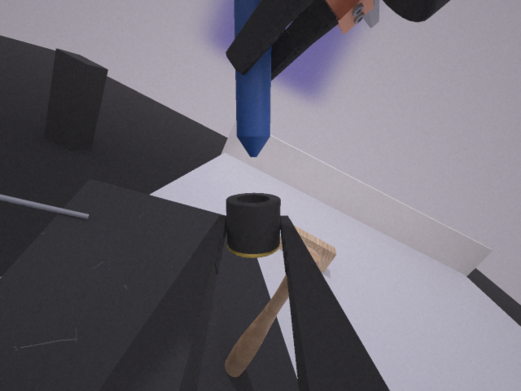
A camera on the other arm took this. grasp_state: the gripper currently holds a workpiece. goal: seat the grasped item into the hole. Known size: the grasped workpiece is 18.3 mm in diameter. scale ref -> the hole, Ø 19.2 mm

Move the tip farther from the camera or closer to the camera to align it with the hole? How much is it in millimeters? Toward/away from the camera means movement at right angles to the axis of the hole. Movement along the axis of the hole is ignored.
Hard to tell from this view: probably between 9.0 mm closer and 2.0 mm farther. I'd look again from closer, or from another side.
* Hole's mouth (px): (253, 198)
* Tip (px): (253, 157)
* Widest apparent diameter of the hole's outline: 33 px
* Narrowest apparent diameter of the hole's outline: 8 px
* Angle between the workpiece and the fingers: 52 degrees
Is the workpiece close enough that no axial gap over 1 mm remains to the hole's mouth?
No
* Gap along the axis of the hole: 23.7 mm
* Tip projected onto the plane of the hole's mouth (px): (253, 198)
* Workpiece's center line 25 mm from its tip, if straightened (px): (253, 109)
